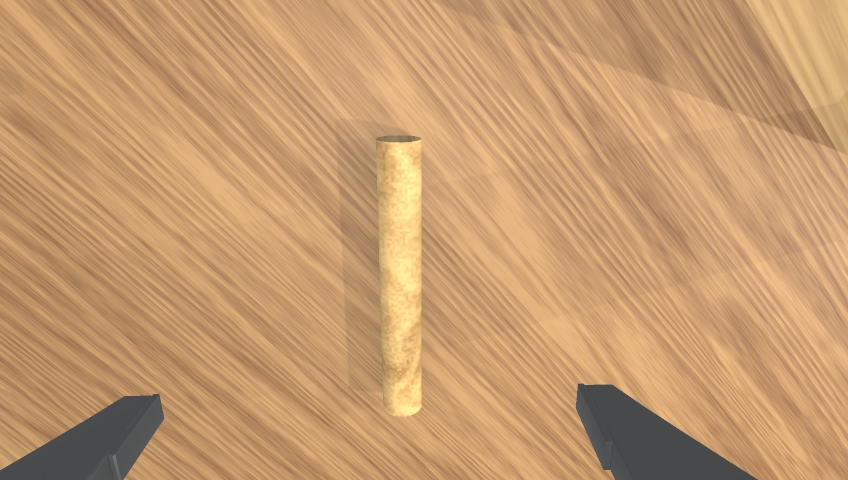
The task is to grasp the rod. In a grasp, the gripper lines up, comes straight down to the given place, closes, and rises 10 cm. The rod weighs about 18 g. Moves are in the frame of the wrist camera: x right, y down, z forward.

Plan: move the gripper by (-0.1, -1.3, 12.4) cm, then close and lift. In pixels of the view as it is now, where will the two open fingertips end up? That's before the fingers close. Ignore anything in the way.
(300, 286) and (493, 281)

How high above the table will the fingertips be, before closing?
0.9 cm

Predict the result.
It's held firmly, and lifts cleanly.

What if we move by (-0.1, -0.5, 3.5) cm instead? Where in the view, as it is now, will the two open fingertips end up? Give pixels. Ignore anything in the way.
(223, 346) and (536, 339)
